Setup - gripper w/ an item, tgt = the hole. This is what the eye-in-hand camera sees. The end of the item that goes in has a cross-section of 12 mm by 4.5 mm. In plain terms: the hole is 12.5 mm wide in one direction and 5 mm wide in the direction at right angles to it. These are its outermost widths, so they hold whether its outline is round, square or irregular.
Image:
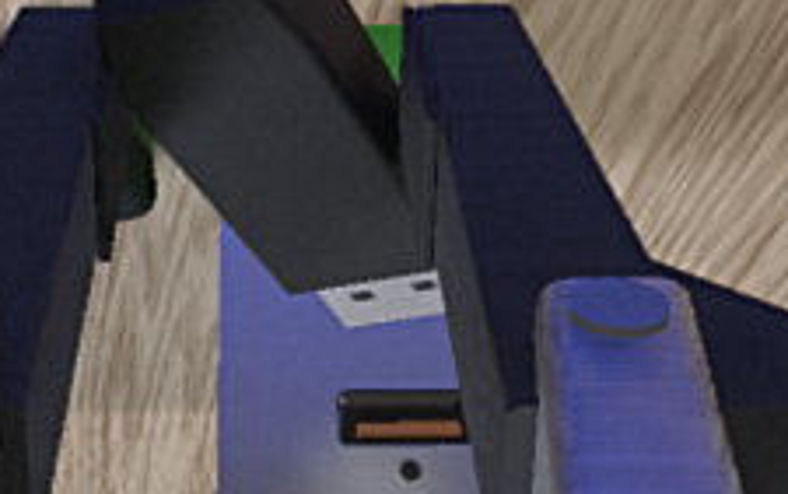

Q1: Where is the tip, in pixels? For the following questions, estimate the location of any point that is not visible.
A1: (411, 294)
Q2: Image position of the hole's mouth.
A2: (408, 417)
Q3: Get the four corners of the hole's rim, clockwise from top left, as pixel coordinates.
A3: (340, 393), (473, 391), (477, 441), (341, 443)
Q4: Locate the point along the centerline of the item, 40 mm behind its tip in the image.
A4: (239, 52)
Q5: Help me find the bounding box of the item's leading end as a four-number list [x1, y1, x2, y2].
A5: [344, 259, 482, 328]
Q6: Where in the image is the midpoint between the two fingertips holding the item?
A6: (265, 69)
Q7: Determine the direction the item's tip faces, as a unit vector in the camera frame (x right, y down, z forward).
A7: [0.38, 0.47, 0.79]
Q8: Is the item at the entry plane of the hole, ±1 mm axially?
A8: no
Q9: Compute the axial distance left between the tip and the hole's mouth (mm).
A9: 18 mm
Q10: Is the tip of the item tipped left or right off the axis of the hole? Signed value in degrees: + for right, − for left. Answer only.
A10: 18.3
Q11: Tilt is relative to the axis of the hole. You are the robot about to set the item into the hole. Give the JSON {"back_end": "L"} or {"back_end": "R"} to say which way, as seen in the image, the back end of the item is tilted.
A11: {"back_end": "L"}
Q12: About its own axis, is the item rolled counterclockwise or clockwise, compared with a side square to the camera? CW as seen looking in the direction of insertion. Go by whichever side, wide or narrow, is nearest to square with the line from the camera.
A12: clockwise
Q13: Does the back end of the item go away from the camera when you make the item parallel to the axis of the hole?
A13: yes
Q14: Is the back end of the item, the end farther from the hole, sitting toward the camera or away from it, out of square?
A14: Toward the camera
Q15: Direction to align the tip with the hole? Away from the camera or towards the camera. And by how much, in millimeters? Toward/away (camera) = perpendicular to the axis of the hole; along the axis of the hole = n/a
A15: towards, 4 mm
